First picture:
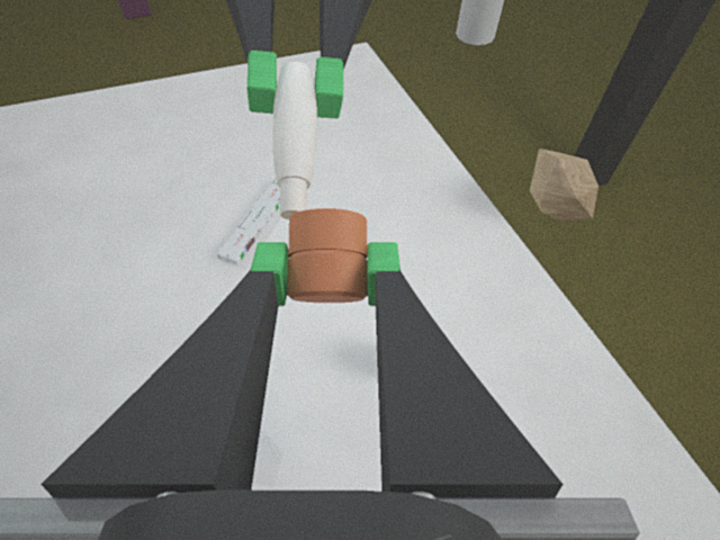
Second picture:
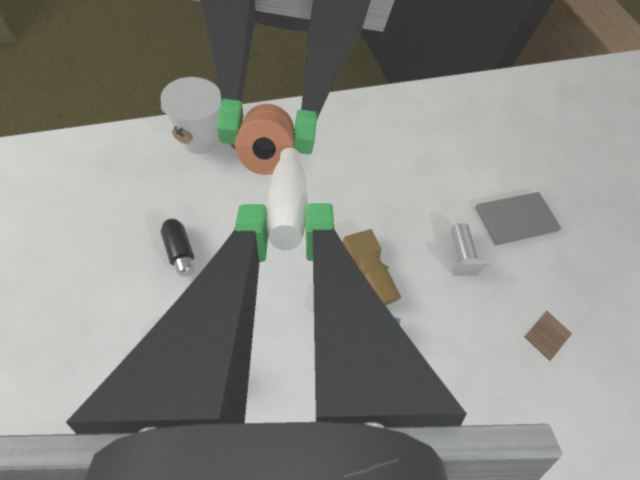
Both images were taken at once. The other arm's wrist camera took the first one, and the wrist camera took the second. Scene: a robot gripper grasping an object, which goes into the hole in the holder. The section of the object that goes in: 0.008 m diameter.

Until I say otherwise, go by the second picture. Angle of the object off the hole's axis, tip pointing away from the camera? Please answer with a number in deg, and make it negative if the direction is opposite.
-7
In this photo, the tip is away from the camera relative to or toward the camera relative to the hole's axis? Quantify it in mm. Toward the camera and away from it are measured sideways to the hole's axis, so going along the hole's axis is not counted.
Away, 0.6 mm
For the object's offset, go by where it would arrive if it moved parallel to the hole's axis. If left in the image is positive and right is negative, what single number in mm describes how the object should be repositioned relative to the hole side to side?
+10.7 mm
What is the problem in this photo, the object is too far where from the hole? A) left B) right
B
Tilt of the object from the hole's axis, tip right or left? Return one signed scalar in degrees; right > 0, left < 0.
-1
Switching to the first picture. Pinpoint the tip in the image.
(293, 215)
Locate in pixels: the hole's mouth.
(328, 219)
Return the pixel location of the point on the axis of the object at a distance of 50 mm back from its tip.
(296, 74)
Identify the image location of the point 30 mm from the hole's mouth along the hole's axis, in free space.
(329, 124)
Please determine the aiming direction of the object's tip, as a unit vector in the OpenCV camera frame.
[0.02, 0.96, -0.27]
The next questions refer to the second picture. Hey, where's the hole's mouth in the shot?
(264, 148)
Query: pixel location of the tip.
(290, 156)
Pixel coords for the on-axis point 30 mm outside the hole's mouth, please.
(256, 180)
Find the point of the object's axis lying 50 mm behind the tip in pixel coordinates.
(285, 236)
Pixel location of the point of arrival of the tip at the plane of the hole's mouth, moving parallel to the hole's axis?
(290, 154)
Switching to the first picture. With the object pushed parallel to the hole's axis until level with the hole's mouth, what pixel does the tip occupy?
(292, 220)
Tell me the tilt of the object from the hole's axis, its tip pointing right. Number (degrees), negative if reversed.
0
